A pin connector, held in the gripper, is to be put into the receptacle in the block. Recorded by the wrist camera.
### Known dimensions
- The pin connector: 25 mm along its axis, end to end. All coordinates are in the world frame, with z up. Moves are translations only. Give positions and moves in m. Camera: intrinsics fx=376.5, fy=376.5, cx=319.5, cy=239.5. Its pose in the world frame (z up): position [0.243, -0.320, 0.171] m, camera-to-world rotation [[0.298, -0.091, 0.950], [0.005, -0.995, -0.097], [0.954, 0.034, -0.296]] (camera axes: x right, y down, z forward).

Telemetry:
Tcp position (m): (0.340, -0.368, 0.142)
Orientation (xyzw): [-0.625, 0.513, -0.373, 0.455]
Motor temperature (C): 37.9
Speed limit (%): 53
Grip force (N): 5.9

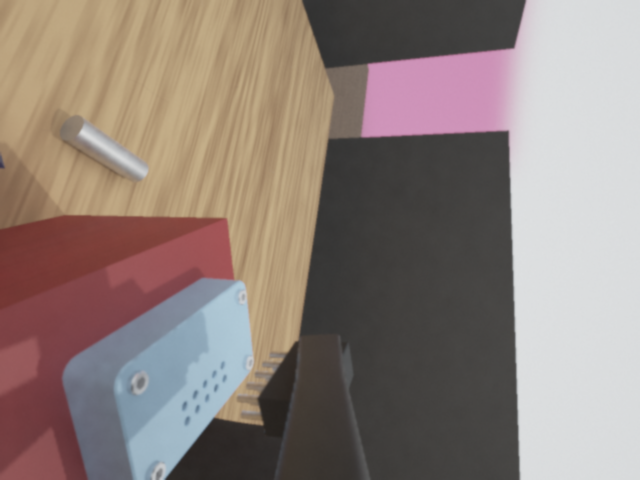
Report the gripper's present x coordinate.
0.340 m
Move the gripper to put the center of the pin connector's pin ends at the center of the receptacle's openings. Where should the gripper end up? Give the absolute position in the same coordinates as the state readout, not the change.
(0.343, -0.375, 0.123)
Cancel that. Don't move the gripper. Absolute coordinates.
(0.340, -0.368, 0.142)
